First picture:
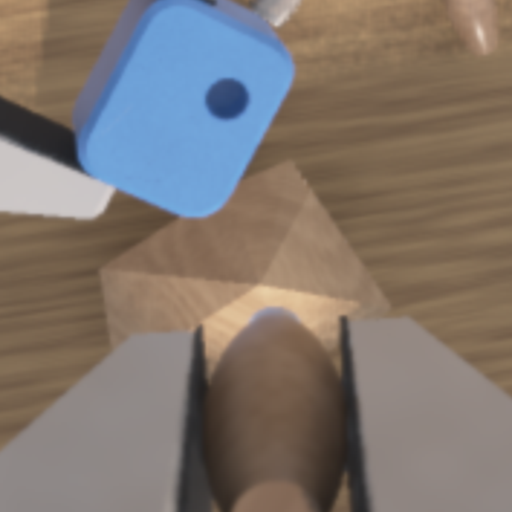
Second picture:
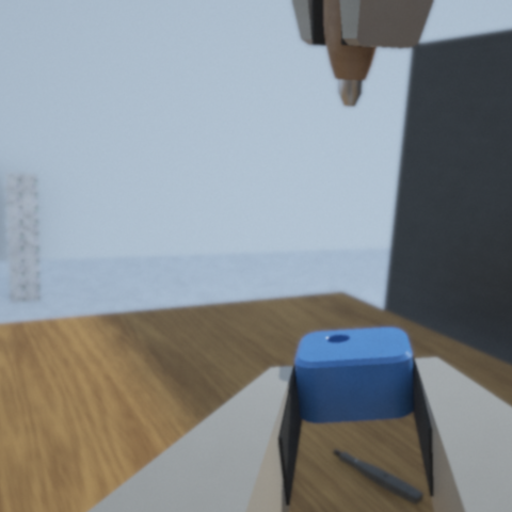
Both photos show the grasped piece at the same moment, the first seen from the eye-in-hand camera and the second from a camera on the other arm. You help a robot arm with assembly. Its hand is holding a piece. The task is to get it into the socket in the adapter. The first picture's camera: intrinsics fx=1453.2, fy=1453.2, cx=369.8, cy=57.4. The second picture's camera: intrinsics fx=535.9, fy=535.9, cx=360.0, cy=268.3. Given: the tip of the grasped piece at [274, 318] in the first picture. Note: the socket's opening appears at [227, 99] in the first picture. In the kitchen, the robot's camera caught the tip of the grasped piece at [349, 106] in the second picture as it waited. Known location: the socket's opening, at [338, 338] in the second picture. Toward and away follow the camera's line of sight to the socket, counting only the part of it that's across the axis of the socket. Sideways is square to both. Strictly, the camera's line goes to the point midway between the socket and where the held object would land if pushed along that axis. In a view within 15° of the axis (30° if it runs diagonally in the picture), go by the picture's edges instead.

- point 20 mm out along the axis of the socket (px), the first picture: [249, 143]
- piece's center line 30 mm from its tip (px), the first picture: [276, 478]
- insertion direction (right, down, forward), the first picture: [-0.24, -0.26, 0.94]
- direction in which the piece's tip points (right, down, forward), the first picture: [-0.07, -0.29, 0.96]
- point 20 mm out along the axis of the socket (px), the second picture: [332, 266]
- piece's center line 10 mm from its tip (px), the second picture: [350, 62]
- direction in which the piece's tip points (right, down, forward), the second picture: [-0.04, 0.93, 0.36]
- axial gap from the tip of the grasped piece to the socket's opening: 60.2 mm
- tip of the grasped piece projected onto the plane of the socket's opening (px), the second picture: [363, 337]
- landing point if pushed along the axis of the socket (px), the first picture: [201, 139]
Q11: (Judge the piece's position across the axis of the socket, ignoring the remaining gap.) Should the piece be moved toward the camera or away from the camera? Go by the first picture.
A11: toward the camera
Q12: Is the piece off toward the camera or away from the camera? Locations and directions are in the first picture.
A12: away from the camera
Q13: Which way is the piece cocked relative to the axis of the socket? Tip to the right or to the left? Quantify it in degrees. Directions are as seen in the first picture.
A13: right, 10°
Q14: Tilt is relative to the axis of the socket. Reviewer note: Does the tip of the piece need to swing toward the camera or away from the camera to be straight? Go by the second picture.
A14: The tip needs to swing 8° toward the camera.
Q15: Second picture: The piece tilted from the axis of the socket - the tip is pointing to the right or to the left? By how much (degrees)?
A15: left, 6°
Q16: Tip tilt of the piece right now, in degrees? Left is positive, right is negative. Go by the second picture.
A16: +6°
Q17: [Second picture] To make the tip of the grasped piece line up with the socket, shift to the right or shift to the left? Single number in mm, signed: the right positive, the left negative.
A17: -7.0
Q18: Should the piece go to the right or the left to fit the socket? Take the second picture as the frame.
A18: It should go to the left.
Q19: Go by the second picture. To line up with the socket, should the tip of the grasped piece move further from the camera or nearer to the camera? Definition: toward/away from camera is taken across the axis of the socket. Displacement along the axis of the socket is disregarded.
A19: further
